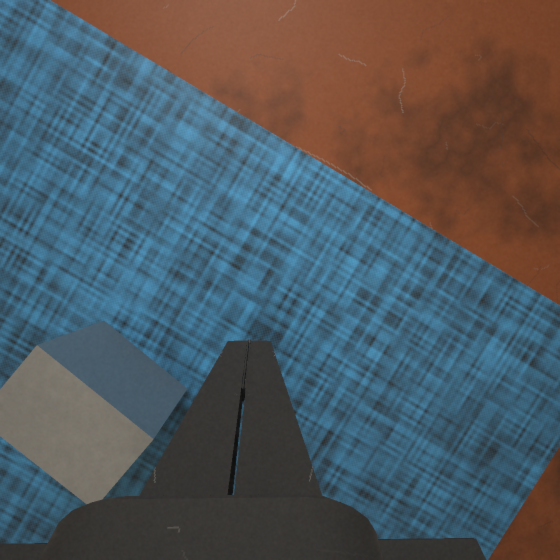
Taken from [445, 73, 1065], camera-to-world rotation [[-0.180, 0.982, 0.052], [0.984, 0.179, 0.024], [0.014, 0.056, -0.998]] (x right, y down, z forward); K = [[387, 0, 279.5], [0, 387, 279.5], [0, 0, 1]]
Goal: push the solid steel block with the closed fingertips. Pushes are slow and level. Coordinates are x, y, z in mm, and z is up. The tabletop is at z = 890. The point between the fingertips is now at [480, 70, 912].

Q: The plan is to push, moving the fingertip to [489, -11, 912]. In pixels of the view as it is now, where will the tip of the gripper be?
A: [43, 331]

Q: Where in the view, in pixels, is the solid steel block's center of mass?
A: [99, 400]

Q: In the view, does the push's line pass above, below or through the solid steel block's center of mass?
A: Above it

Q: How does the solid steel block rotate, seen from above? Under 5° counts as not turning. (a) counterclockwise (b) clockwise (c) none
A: a

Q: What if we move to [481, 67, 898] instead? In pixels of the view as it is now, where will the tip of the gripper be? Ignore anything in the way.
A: [245, 337]
